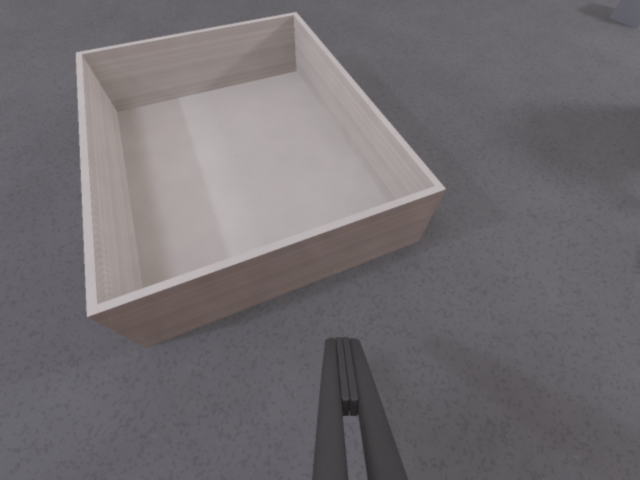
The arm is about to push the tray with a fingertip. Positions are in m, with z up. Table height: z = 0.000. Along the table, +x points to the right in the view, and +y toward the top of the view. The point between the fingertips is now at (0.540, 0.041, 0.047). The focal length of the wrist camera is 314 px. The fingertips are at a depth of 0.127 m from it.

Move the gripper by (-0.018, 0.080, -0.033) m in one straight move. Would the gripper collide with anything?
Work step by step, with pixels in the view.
Path of the gripper's tip: (342, 343) to (304, 227)
Height above the table: 0.047 m to 0.013 m
After 0.051 m, a finger hits the tray at (306, 260).
Answer: Yes.
